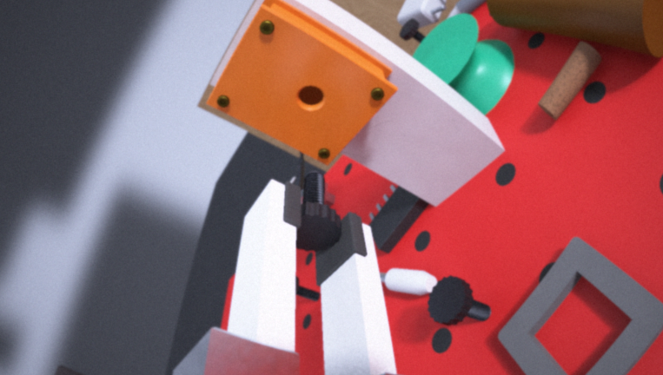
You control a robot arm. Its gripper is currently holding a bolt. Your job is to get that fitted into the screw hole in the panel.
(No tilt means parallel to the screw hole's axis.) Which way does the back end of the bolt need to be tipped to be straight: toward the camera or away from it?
The back end needs to be tipped away from the camera.

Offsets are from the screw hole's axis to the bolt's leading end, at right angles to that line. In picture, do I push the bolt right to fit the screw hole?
No

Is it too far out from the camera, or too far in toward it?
Too far out from the camera, 25 mm.
